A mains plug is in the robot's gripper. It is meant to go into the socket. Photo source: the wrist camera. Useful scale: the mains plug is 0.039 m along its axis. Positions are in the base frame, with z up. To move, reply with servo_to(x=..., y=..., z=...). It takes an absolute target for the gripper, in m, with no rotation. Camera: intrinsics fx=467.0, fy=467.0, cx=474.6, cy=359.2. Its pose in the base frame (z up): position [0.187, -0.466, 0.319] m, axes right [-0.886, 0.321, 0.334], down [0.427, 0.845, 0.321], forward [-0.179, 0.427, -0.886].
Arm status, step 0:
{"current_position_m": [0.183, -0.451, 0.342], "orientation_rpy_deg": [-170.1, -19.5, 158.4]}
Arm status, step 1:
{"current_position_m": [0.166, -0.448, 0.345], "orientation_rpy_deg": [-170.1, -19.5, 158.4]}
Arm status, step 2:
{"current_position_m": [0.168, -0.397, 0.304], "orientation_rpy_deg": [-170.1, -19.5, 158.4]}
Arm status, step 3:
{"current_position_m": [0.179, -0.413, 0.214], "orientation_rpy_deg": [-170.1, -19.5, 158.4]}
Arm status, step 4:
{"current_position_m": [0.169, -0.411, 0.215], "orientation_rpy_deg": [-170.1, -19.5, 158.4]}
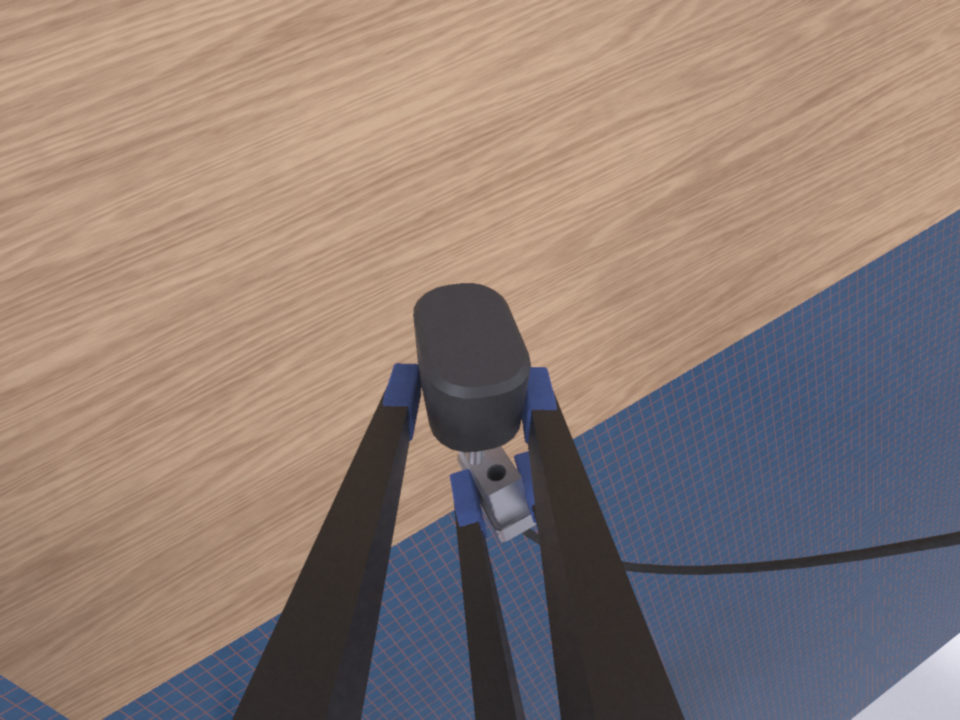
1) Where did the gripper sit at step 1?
[0.166, -0.448, 0.345]

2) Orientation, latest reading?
[-170.1, -19.5, 158.4]

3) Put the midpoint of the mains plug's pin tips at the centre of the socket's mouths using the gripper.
servo_to(x=0.167, y=-0.400, z=0.211)
